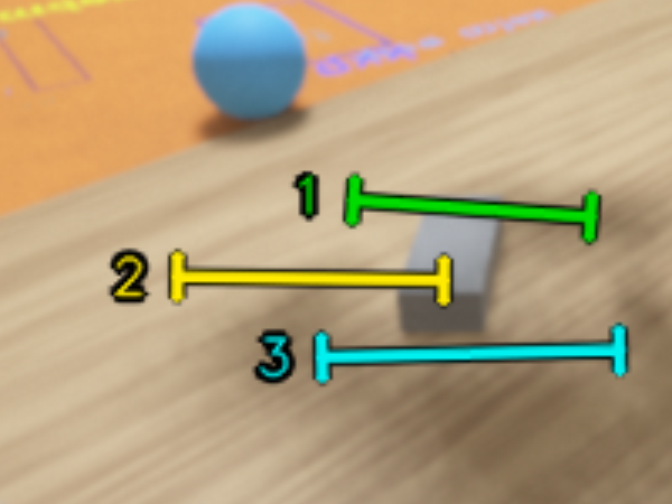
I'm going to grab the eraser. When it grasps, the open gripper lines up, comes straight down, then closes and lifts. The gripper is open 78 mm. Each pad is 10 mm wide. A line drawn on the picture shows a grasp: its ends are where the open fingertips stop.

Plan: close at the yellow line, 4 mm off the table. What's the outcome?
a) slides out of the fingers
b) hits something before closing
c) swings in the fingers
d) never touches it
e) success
b
